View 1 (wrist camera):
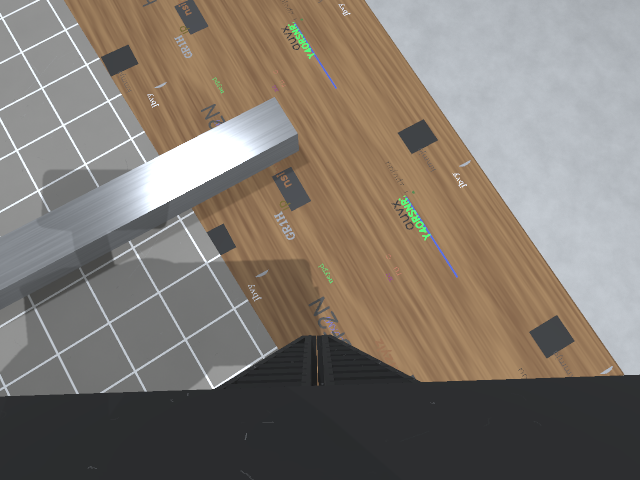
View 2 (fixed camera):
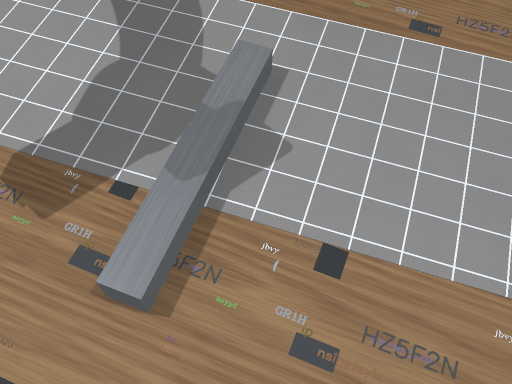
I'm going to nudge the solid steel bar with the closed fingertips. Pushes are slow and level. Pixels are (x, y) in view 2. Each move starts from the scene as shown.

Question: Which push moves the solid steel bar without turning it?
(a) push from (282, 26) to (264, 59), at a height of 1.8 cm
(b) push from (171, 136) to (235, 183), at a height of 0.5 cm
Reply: (a)

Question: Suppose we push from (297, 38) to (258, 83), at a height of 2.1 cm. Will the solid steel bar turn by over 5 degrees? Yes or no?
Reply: No

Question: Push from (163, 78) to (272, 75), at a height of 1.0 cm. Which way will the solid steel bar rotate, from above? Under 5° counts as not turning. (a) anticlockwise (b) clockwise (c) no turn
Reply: b

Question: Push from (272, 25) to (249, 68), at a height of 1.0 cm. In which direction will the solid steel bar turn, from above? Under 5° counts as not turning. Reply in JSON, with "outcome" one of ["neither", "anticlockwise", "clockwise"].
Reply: {"outcome": "neither"}
